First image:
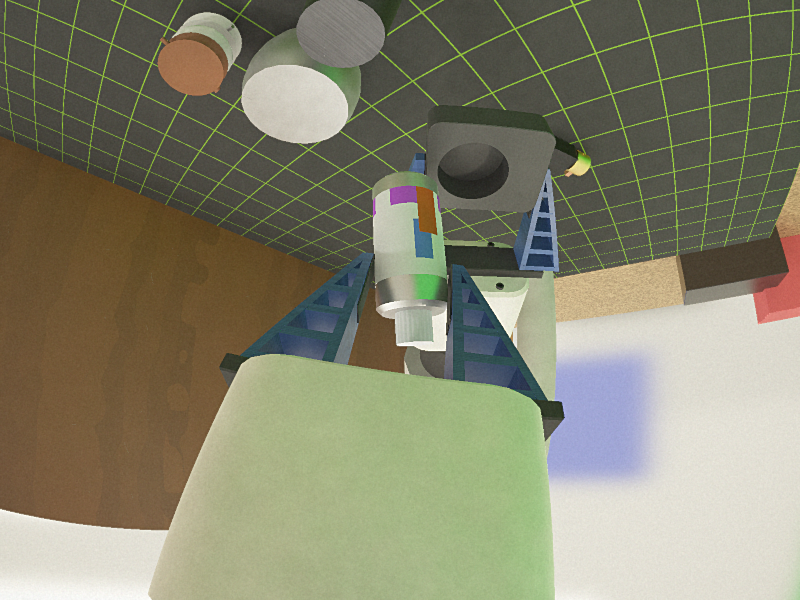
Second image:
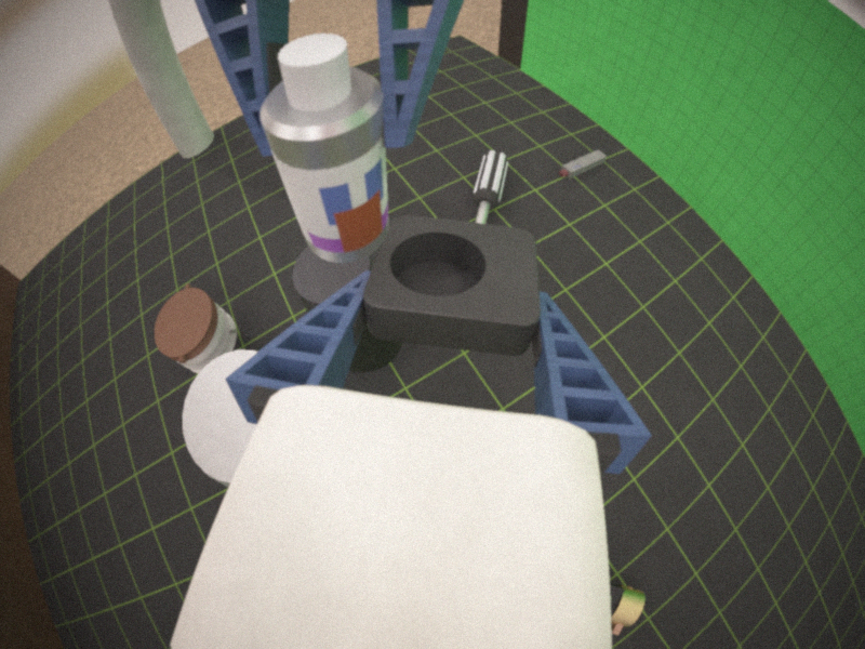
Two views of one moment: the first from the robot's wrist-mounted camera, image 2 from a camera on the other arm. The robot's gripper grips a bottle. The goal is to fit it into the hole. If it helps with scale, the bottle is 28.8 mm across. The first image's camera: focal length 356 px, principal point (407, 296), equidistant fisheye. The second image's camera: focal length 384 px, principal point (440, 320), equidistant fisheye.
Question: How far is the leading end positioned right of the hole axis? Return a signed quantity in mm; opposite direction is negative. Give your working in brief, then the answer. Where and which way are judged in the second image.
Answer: Leading end at (347, 229), hole at (438, 261)
Gap along the axis ≈ 11.3 mm
Pushed straight in, it lands at (351, 254)
Its miss has a component of 86.7 px left
Scale that way ≈ 2.83 px/mm
Offset = 86.7 / 2.83 = 30.6 mm
So: -30.6
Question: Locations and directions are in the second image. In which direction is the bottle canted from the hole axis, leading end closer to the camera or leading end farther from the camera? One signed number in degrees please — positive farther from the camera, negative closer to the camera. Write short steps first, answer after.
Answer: If it were straight, the bottle would be seen about 54° from end-on
It's seen about 35° from end-on
Its rear end leans 54 - 35 = 19° closer to the camera, so its leading end points farther from the camera
So: 19
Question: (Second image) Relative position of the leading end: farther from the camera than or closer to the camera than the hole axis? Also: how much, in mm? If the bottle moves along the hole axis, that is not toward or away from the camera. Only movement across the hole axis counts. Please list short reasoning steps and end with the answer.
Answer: The second image: leading end at (347, 229), hole at (438, 261)
The first image: leading end at (405, 186), hole at (473, 172)
Let g be the gap along the axis, d the offset away from the second image's camera, and s the offset to the right in the second image
s ≈ -30.7 mm
In the second image it looks 10.0 mm out along the axis: 0.75 g + 0.66 d + 0.1 s = 10.0
In the first image it looks 1.3 mm out along the axis: 0.61 g - 0.79 d = 1.3
Solving: g = 11.2 mm, d = 7.0 mm
So: farther, 7.0 mm
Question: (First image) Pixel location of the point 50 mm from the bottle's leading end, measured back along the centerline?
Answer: (412, 296)
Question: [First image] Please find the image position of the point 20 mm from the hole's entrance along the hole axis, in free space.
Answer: (477, 200)
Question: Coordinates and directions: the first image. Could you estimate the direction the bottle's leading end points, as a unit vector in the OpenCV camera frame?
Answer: [-0.06, -0.97, 0.25]
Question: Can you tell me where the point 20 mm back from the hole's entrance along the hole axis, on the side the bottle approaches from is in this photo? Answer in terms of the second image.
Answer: (440, 214)
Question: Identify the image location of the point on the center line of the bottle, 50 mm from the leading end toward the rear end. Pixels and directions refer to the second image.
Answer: (323, 114)
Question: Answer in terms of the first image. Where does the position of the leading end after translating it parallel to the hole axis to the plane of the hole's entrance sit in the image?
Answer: (405, 171)
